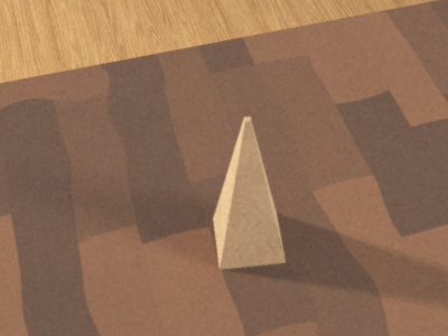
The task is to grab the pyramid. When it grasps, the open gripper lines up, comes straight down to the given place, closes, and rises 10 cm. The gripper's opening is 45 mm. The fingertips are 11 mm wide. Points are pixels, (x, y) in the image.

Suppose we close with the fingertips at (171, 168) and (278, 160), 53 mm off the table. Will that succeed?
Yes
